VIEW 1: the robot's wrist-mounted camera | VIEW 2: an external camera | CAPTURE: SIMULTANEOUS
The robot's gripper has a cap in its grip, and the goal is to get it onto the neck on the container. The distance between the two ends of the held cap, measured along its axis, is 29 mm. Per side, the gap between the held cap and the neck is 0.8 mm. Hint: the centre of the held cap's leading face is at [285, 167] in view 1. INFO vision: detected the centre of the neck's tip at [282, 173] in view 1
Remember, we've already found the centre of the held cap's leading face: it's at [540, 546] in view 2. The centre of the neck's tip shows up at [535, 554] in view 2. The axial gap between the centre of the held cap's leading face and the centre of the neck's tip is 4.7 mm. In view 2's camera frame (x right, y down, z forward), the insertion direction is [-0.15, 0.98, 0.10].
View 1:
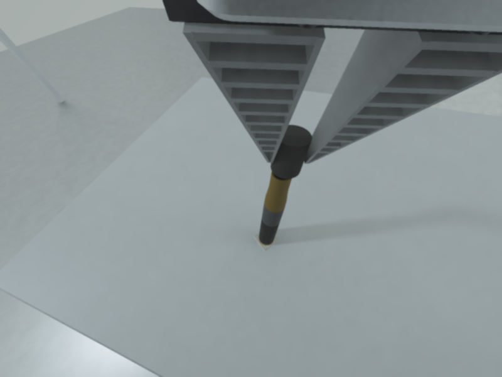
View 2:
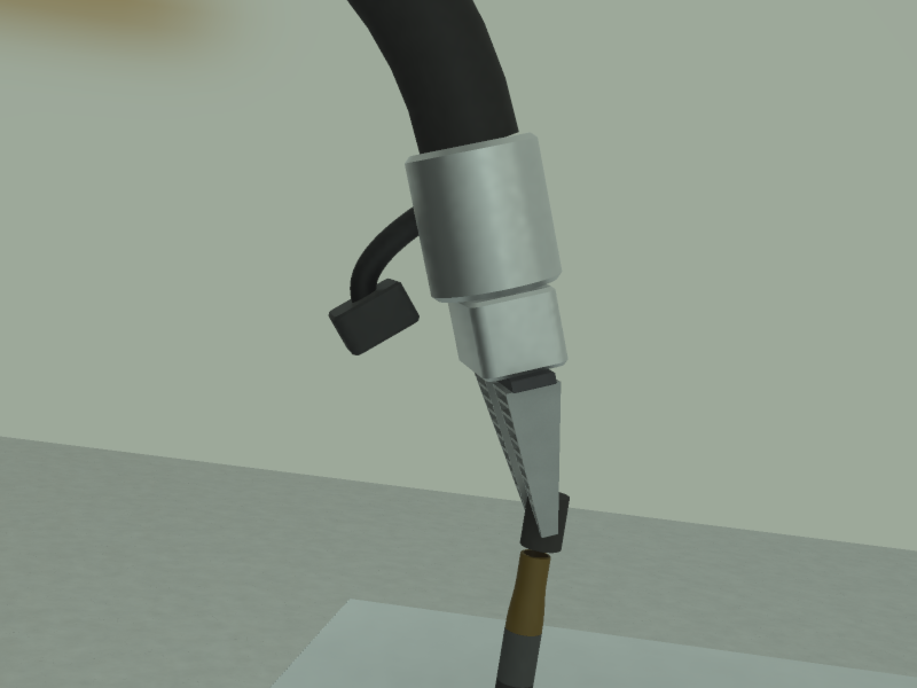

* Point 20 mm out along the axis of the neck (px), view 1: [287, 153]
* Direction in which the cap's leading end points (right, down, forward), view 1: [-0.03, 0.61, 0.79]
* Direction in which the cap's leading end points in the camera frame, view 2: [-0.15, 0.98, 0.10]
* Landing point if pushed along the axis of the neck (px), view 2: [539, 555]
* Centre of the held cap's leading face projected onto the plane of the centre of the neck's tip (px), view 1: [284, 172]
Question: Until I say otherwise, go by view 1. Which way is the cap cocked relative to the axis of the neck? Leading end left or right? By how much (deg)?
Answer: 0 degrees
